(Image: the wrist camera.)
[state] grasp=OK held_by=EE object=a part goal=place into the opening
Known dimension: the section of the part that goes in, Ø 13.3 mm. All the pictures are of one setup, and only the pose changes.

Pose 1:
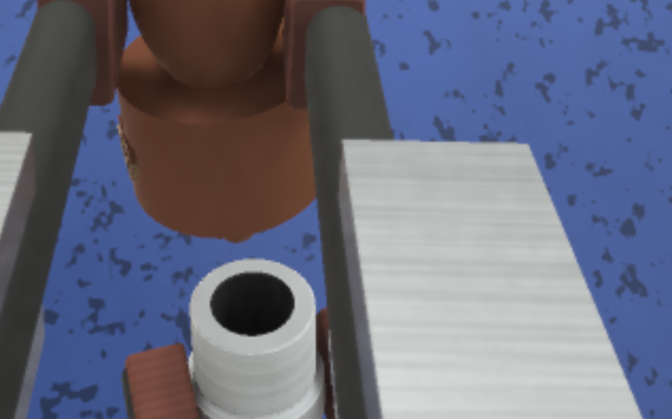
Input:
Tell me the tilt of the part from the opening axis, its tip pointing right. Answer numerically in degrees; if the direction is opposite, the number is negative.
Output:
+4
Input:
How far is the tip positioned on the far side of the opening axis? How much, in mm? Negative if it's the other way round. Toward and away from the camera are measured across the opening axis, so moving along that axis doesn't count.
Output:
+5.6
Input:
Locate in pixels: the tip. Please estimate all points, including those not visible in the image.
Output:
(237, 230)

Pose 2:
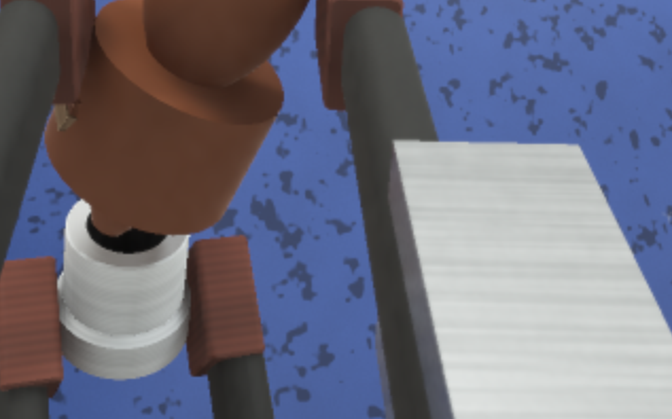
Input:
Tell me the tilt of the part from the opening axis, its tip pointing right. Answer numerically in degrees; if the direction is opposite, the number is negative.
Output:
-19
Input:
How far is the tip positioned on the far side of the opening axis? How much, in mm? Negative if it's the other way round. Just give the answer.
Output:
-4.0
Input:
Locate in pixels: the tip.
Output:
(108, 223)

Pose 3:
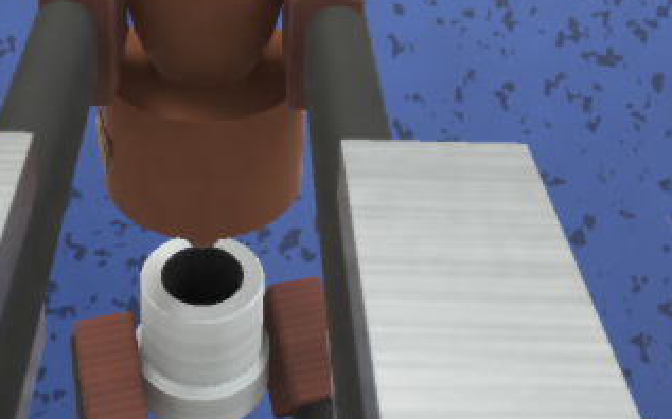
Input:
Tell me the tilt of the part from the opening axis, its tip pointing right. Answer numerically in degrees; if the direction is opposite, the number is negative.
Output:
0
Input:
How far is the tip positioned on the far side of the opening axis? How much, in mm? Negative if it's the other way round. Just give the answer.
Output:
0.0
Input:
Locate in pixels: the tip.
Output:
(202, 236)

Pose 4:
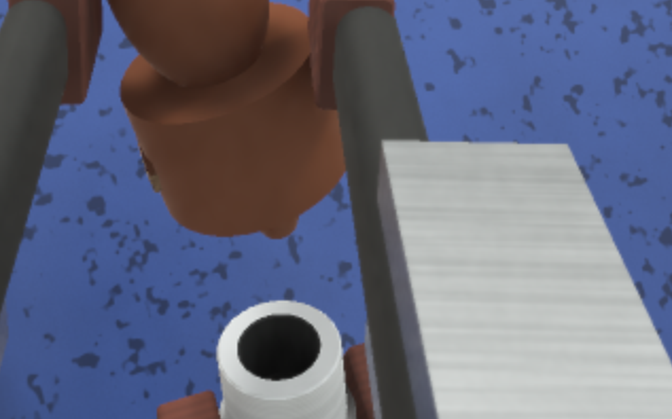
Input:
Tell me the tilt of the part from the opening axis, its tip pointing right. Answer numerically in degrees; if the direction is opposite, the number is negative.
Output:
+12
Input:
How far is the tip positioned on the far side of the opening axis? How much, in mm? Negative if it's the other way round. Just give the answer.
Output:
+5.8
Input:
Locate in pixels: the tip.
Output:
(280, 226)

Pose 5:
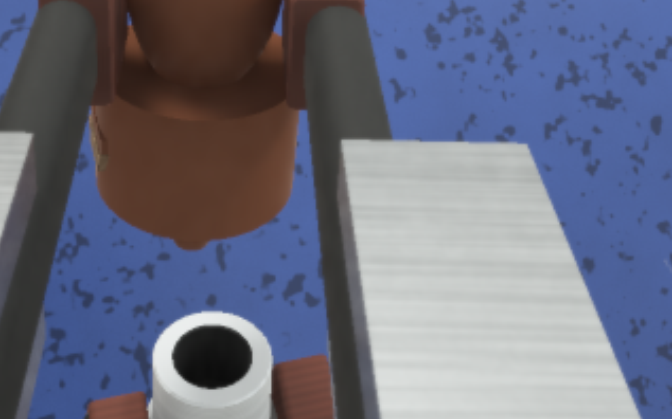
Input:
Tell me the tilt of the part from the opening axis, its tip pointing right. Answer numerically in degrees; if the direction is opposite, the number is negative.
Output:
-2
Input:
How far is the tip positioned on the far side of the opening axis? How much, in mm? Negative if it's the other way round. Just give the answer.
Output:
+0.3
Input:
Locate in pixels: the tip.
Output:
(191, 239)

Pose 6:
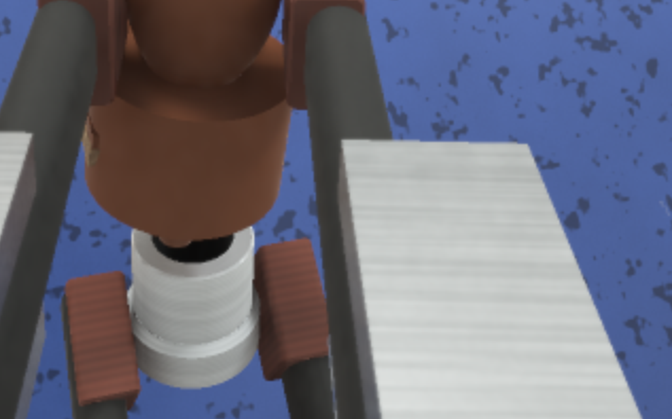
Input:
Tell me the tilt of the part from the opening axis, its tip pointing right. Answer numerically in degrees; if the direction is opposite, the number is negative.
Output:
-5
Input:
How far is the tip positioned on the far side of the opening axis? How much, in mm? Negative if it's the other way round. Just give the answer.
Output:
-3.4
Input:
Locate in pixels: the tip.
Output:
(175, 235)

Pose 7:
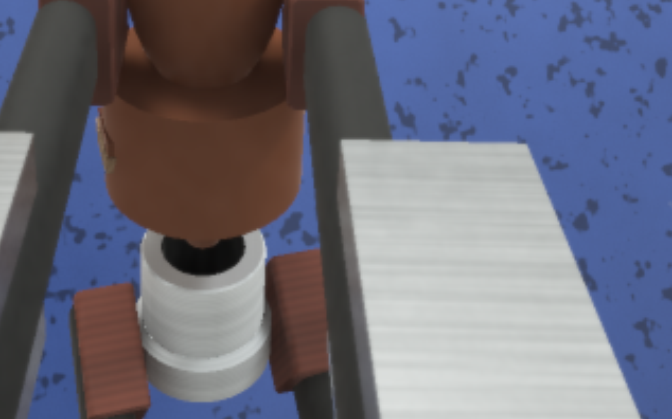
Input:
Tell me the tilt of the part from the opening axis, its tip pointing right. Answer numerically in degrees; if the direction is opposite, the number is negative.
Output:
0
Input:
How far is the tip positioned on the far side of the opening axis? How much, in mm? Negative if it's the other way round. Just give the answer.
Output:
0.0
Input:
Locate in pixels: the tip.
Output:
(202, 236)

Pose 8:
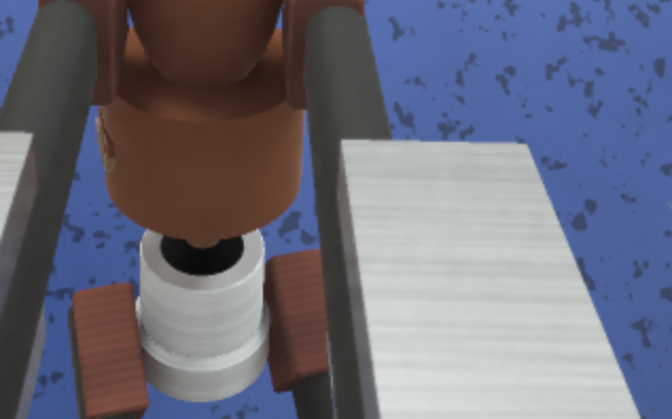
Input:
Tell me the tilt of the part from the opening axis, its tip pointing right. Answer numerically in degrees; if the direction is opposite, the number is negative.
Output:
0
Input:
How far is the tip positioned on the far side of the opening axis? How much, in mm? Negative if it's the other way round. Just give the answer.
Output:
-0.1
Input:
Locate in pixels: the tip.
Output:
(202, 236)
